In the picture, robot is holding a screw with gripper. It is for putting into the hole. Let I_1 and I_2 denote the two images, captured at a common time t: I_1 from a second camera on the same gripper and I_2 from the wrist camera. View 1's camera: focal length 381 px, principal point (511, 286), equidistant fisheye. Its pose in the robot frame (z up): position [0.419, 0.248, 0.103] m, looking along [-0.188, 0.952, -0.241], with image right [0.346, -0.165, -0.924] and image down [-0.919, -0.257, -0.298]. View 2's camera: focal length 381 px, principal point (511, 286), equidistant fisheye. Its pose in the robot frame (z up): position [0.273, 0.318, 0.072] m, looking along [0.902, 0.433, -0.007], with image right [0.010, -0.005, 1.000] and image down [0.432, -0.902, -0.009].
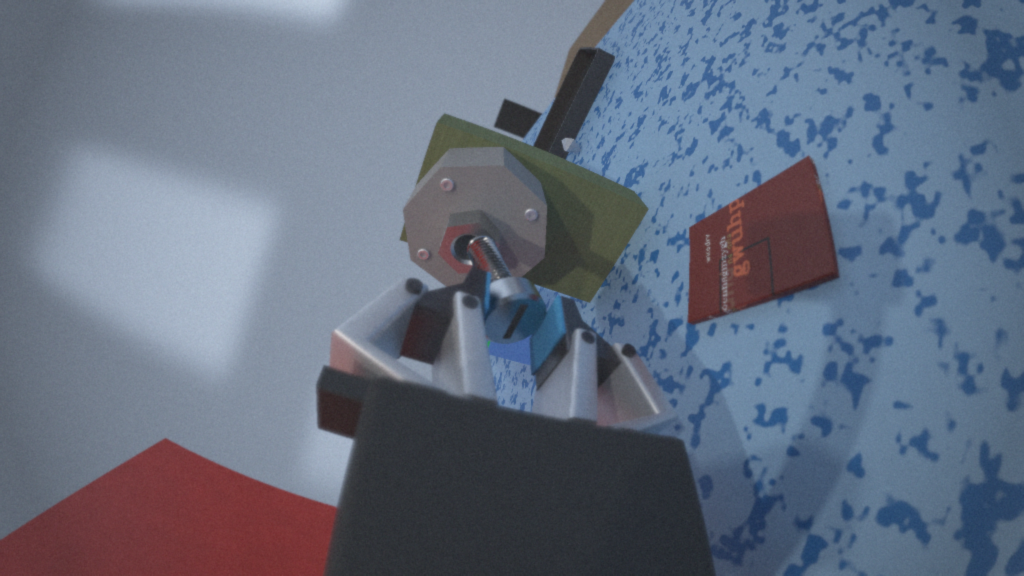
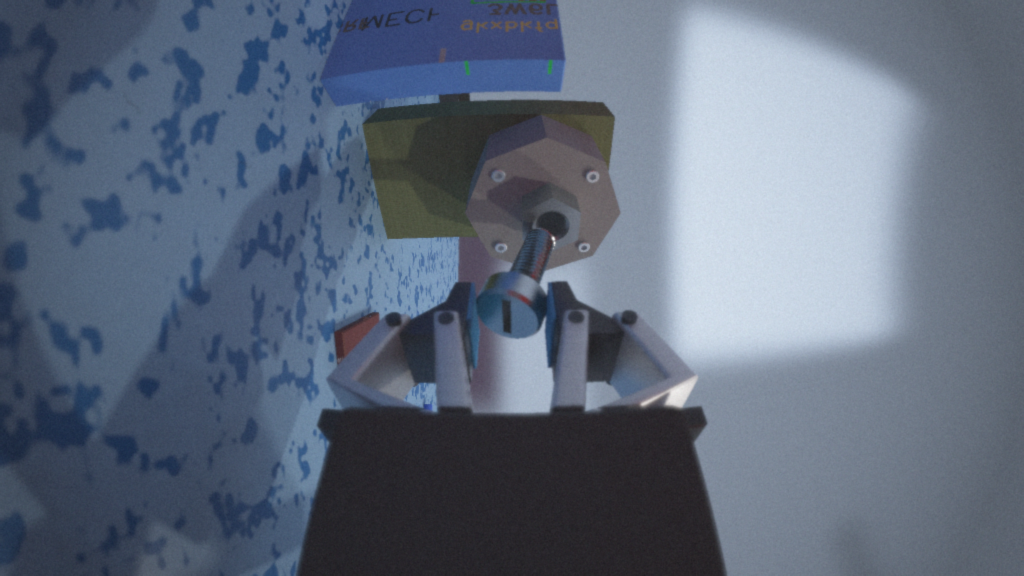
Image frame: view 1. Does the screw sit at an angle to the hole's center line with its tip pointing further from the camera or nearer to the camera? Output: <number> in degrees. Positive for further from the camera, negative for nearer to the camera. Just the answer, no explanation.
-4

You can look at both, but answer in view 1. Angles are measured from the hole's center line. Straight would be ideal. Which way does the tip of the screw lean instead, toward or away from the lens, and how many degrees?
Toward the lens, 4°

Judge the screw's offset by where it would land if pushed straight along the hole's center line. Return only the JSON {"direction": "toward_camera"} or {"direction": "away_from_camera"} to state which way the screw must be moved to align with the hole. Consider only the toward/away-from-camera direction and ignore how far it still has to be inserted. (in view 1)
{"direction": "away_from_camera"}

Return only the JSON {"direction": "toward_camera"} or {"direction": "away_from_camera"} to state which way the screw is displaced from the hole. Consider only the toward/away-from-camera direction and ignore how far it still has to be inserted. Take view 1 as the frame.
{"direction": "toward_camera"}

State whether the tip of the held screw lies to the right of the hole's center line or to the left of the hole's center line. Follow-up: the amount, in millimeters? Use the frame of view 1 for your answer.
5 mm right

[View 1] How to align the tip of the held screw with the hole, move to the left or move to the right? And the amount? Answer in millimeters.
5 mm left

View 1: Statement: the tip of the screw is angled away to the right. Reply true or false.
false

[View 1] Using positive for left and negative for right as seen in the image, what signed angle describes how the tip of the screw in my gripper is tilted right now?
18°
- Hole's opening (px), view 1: (468, 249)
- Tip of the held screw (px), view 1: (480, 247)
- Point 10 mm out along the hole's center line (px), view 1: (466, 261)
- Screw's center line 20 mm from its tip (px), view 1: (494, 277)
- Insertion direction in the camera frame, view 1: [-0.03, -0.58, 0.81]
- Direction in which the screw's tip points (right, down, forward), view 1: [-0.31, -0.63, 0.71]
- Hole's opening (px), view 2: (551, 226)
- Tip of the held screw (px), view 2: (541, 239)
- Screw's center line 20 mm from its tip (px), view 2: (527, 271)
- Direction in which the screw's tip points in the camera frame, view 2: [0.31, -0.66, 0.69]
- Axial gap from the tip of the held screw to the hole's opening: 3 mm
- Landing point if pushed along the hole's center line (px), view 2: (540, 235)
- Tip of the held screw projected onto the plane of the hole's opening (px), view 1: (481, 243)
